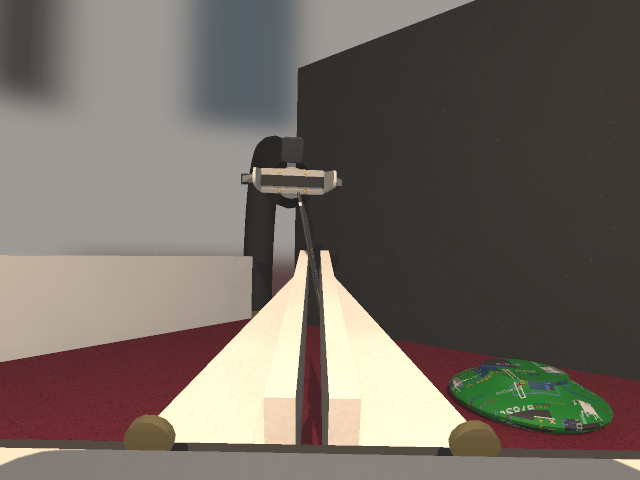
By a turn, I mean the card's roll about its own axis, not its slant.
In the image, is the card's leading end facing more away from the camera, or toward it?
Away
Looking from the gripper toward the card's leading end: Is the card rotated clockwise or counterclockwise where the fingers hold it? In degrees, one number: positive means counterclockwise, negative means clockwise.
11
